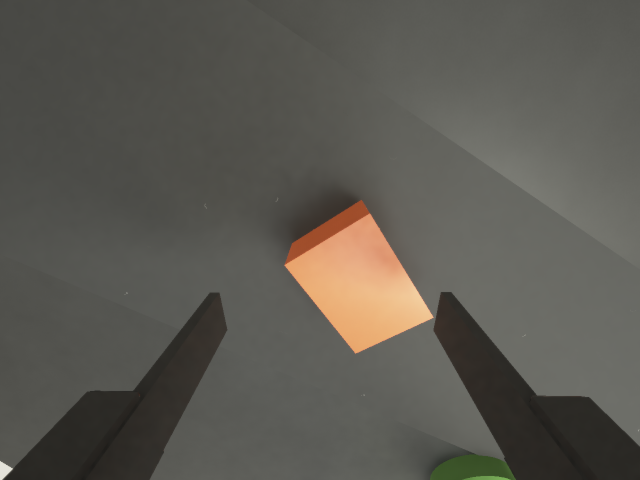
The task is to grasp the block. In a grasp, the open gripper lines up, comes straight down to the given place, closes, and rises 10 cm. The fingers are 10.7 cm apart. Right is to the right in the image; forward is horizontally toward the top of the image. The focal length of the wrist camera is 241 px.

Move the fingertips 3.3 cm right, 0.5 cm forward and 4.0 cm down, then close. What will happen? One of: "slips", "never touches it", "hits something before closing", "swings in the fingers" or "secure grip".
hits something before closing

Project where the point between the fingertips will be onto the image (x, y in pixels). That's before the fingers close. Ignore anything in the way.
[379, 265]

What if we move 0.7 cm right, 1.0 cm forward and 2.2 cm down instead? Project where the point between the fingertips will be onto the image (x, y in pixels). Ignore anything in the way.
[341, 272]

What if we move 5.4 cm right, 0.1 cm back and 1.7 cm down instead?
[424, 293]
